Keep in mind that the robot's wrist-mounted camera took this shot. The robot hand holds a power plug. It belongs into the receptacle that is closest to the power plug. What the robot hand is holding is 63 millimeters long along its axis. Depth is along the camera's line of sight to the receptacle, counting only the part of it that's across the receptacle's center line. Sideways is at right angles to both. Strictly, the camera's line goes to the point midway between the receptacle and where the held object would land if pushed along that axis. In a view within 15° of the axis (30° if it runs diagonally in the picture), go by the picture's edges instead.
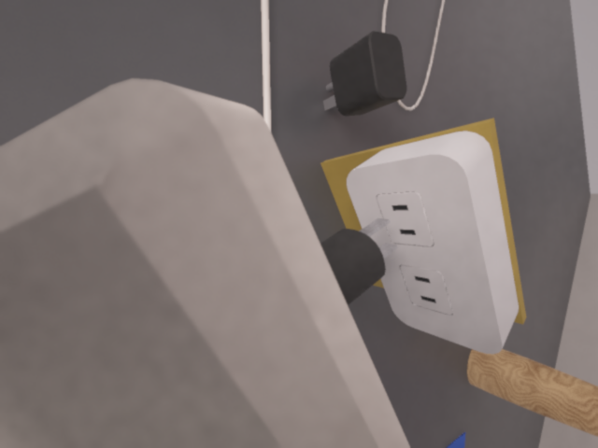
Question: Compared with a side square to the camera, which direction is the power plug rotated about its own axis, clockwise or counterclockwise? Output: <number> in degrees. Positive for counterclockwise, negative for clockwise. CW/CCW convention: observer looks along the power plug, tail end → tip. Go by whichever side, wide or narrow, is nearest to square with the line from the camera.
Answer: -33.3
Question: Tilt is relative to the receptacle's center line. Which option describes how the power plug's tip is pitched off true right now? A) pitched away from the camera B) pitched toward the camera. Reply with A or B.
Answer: B
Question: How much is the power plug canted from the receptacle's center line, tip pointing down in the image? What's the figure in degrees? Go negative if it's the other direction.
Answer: 6.6
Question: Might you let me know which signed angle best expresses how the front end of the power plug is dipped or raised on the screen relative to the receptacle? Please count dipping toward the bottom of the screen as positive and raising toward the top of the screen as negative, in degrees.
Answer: +6.6°
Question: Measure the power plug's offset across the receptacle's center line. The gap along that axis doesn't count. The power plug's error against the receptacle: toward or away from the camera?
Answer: Away
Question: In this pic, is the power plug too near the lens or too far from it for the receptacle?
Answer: Too far
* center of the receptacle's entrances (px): (403, 220)
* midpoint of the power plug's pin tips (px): (388, 232)
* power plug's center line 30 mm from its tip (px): (337, 269)
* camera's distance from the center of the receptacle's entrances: 12.9 cm
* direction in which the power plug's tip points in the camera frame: [0.80, -0.47, 0.38]
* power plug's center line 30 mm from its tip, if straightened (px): (346, 273)
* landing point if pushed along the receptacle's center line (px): (400, 220)
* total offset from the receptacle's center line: 2 mm
